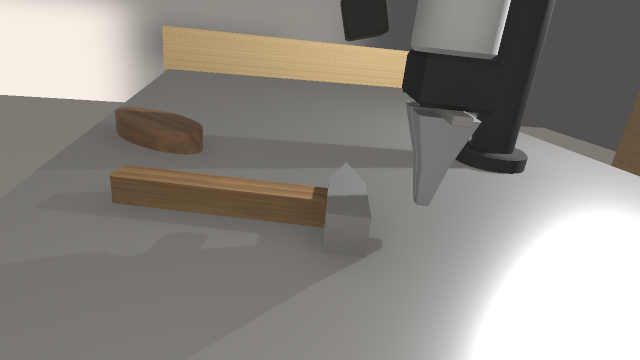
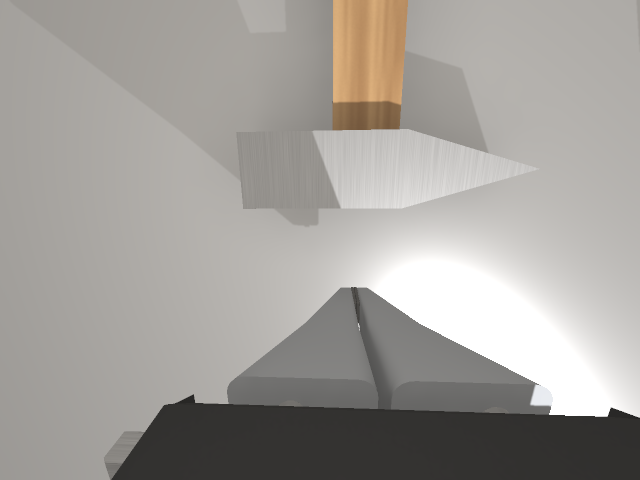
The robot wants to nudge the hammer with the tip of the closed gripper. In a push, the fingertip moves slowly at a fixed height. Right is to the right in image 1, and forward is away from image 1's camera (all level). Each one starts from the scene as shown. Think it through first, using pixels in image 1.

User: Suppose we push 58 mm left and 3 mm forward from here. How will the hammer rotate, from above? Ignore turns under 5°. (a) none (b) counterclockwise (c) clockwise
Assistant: Center of mass: [334, 206]
Path: [420, 202] to [345, 193]
The line of the push goes through the center of mass.
That leaves almost no lever to turn it.
Answer: a

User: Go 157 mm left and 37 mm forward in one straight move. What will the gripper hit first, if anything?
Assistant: Path of the gripper's tip: [420, 202] to [225, 167]
Height above the table: 26 mm to 26 mm
After 37 mm, a finger hits the hammer at [366, 189].
Answer: The hammer

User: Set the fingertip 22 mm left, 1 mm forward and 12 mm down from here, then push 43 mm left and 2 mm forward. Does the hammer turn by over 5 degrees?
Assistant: Center of mass: [334, 206]
Path: [389, 213] to [334, 207]
The line of the push goes through the center of mass.
That leaves almost no lever to turn it.
Answer: No

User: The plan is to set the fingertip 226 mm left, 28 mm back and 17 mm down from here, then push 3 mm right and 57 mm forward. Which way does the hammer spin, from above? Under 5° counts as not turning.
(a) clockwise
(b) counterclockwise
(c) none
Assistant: Center of mass: [334, 206]
Path: [104, 210] to [142, 181]
Looking along the push, its line passes 159 mm left of the center of mass.
Pushing on the left turns it clockwise.
Answer: a

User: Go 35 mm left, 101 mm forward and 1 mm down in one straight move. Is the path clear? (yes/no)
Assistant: Path of the gripper's tip: [420, 202] to [361, 159]
Height above the table: 26 mm to 24 mm
Nothing is in the way.
Answer: yes

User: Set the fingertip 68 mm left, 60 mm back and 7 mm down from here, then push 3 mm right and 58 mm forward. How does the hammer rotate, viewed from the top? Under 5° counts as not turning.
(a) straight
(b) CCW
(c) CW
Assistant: Center of mass: [334, 206]
Path: [332, 241] to [334, 204]
The line of the push goes through the center of mass.
That leaves almost no lever to turn it.
Answer: a

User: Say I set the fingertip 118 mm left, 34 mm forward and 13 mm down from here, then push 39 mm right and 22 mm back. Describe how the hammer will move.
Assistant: Center of mass: [334, 206]
Path: [270, 187] to [315, 202]
The line of the push goes through the center of mass.
The fingertip meets that side 63° from head-on, so it slides along it, and the force ends up right of the center of mass.
That turns it counterclockwise.
Answer: It slides, and turns counterclockwise by about 20° (seen from above).

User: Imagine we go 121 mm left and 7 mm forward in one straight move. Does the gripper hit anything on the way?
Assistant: Path of the gripper's tip: [420, 202] to [263, 184]
Height above the table: 26 mm to 26 mm
After 37 mm, a finger hits the hammer at [366, 193].
Answer: Yes
